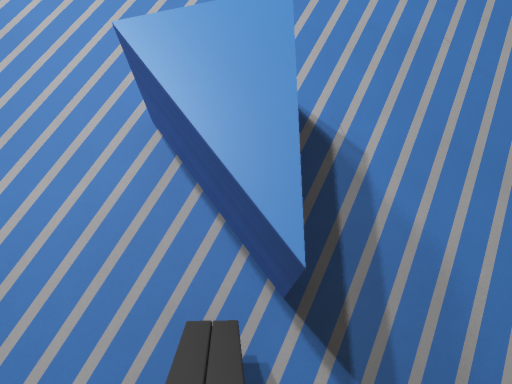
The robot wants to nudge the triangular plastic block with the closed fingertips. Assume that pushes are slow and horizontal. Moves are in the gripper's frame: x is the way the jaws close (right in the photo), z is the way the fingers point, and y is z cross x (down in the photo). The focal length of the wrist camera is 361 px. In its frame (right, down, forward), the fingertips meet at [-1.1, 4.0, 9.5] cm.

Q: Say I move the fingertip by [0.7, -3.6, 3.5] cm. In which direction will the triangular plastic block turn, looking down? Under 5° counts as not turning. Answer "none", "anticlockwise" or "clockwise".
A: anticlockwise

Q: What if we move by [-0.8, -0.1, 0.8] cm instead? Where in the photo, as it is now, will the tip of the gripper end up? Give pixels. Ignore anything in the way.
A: [185, 319]
